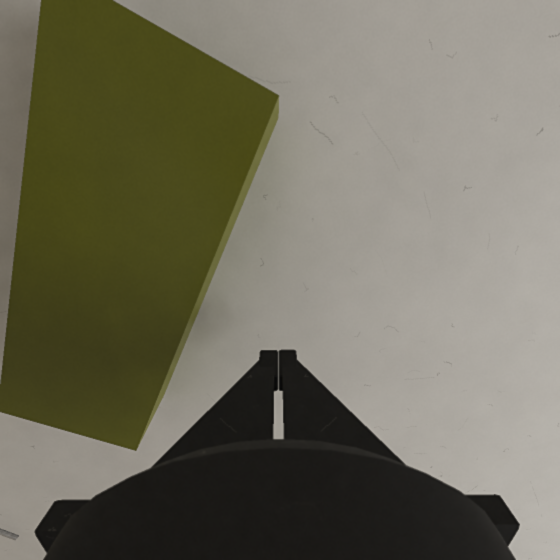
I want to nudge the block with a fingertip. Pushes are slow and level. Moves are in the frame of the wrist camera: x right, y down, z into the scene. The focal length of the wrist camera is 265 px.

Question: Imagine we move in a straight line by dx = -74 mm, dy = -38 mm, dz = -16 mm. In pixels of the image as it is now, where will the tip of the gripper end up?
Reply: (78, 267)

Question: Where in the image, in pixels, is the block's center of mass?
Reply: (130, 272)

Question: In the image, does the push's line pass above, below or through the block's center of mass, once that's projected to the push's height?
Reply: Through it

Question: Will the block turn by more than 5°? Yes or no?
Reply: No
